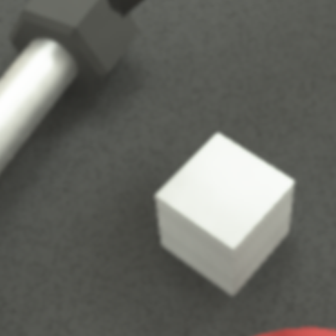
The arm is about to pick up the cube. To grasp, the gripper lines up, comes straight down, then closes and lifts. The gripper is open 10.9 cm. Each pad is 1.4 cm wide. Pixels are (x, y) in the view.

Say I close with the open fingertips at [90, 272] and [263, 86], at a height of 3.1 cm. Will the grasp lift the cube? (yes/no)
yes
